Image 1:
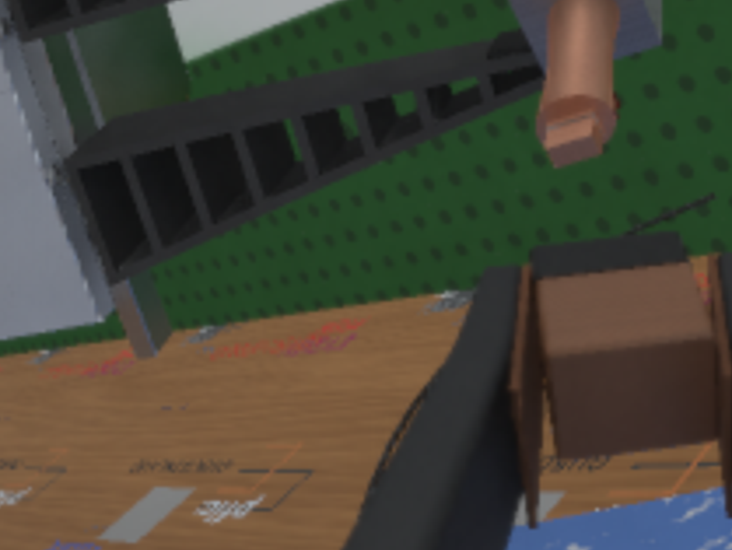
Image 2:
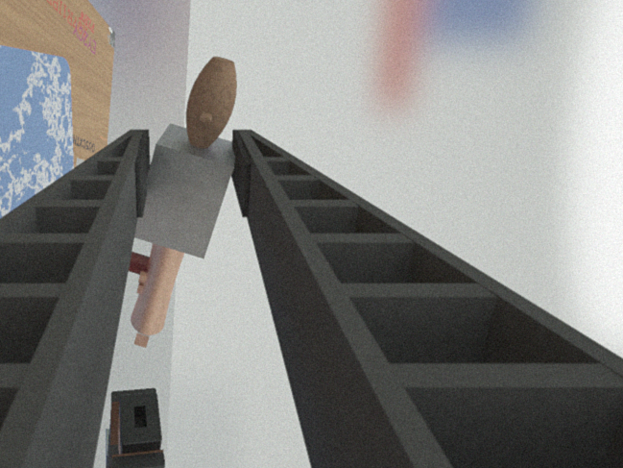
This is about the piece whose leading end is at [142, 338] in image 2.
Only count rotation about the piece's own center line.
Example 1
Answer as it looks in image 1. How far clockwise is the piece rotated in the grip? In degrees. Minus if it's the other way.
-8
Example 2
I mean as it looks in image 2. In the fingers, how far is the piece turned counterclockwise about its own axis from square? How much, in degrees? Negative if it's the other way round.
-8
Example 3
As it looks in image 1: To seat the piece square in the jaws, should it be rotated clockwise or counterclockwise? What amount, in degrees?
8° clockwise
